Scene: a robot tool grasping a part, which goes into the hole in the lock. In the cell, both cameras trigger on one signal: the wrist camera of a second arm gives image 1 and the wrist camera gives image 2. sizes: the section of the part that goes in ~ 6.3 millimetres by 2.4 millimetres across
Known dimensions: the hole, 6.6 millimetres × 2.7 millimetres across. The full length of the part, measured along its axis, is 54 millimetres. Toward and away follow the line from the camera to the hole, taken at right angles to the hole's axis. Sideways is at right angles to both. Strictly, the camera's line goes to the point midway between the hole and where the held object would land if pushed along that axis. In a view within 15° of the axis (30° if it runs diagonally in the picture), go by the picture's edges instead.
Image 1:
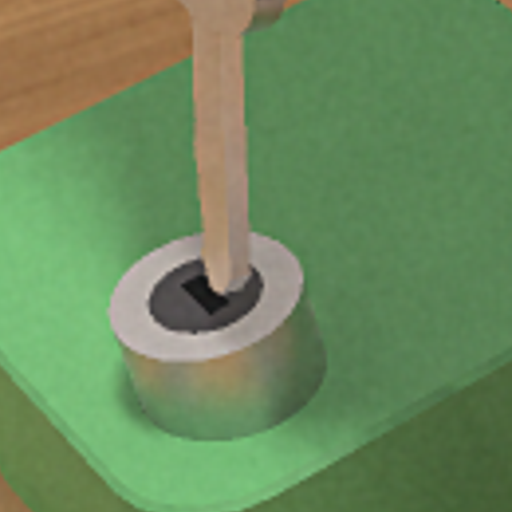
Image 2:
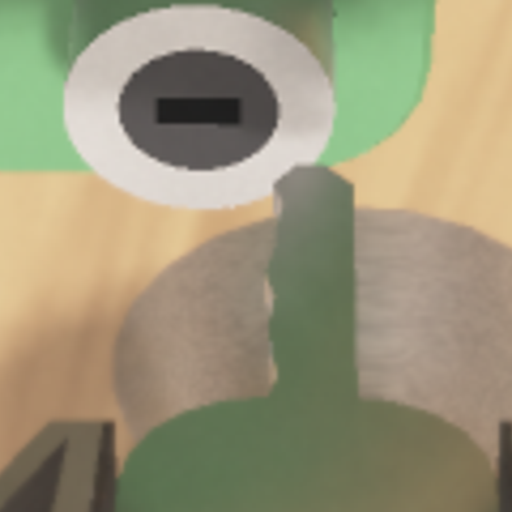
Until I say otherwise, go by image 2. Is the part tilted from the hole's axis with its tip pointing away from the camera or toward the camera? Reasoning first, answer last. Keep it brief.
Tip at (310, 177)
30 mm back along its center line: (308, 409)
If it were straight, that would be at (310, 490)
The difference has a component of 71.3 px toward the camera
At about 10.01 px/mm, that's 71.3 / 10.01 = 7.1 mm
Its rear end leans asin(7.1 / 30) = 14° that way, so its tip points away from the camera
Answer: Away

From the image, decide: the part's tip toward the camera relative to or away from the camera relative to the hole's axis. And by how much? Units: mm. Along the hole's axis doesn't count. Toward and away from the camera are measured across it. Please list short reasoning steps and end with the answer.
Image 2: tip at (310, 177), hole at (198, 111)
Image 1: tip at (226, 287), hole at (205, 294)
Let g be the gap along the axis, d the offset away from image 2's camera, and s the offset to the right in image 2
s ≈ 8.5 mm
In image 2 it looks 4.5 mm out along the axis: 0.66 g + 0.75 d - 0.03 s = 4.5
In image 1 it looks 0.1 mm out along the axis: 0.78 g - 0.18 d - 0.6 s = 0.1
Solving: g = 6.8 mm, d = 0.4 mm
Answer: 0.4 mm away
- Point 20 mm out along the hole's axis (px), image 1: (155, 145)
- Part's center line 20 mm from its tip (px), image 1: (218, 115)
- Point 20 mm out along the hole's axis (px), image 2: (189, 300)
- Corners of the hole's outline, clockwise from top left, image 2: (154, 97), (241, 98), (241, 124), (155, 123)
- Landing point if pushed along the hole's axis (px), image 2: (310, 116)
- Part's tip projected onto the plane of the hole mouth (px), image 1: (242, 336)
